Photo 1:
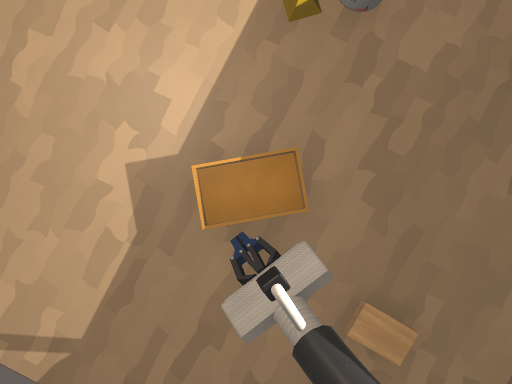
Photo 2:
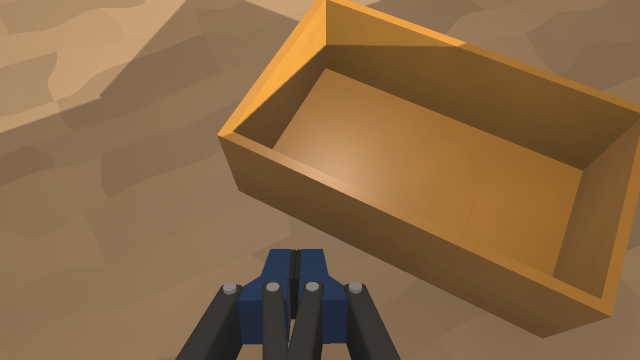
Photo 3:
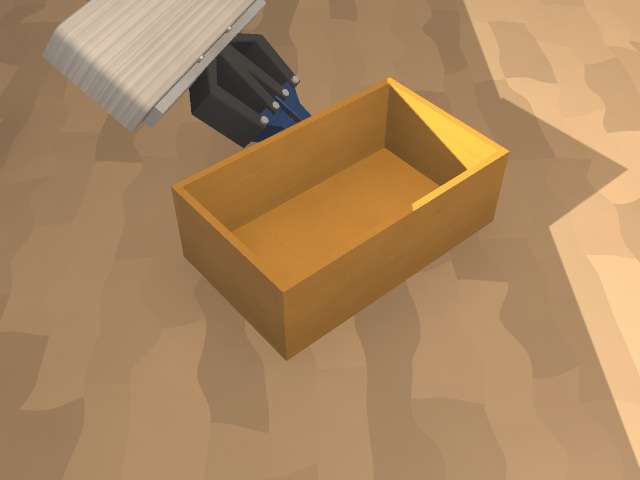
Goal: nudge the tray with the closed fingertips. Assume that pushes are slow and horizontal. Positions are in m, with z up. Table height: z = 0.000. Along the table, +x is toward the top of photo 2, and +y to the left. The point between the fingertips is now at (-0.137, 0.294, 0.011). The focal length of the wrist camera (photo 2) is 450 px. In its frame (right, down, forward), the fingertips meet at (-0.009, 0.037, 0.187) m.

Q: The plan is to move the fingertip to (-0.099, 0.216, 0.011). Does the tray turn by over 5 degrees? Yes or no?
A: Yes

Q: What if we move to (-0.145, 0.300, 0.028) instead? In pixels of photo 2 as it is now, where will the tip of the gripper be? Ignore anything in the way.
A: (279, 279)

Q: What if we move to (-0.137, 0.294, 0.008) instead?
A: (297, 271)
